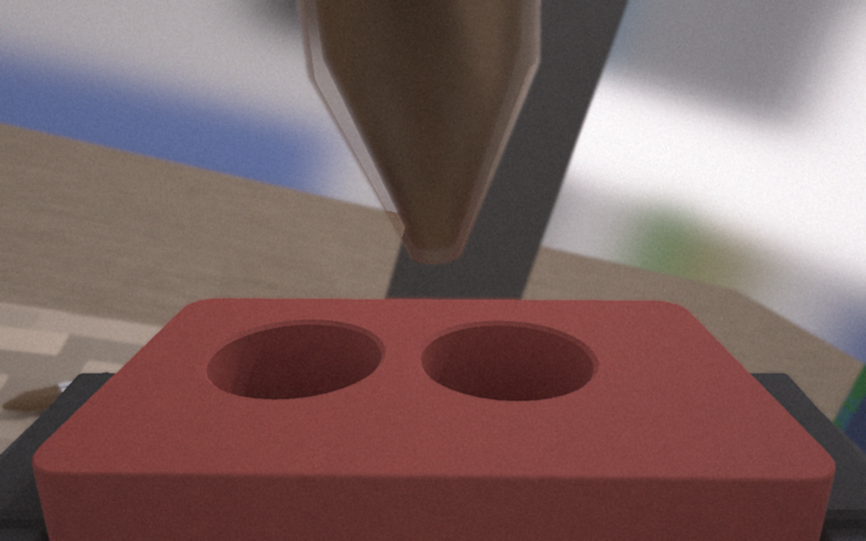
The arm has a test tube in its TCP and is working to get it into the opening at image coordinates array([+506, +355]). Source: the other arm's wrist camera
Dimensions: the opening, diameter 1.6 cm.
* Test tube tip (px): [435, 253]
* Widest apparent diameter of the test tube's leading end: 50 px
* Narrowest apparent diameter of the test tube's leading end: 20 px
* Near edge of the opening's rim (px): [509, 398]
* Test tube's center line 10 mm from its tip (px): [424, 90]
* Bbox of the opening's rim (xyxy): [421, 322, 593, 398]
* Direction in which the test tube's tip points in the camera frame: [0.06, 0.90, 0.43]
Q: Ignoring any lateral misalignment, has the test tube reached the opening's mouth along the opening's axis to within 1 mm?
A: No
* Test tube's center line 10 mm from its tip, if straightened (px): [436, 87]
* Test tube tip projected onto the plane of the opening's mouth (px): [435, 455]
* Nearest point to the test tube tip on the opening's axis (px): [512, 200]
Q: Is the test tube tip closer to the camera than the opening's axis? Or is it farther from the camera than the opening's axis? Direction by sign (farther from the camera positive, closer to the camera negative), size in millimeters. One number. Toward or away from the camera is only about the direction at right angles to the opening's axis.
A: -16
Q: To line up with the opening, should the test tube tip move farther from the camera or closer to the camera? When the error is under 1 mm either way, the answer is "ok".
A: Farther
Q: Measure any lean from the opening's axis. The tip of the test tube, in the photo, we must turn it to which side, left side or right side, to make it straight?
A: left
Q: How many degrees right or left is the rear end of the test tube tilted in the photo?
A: 3° left.
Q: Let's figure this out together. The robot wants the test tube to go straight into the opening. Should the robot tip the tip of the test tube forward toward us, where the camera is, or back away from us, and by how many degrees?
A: Forward toward us, 7 degrees.
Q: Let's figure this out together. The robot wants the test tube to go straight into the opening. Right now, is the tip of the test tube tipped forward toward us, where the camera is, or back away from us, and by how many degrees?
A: Back away from us, 7 degrees.
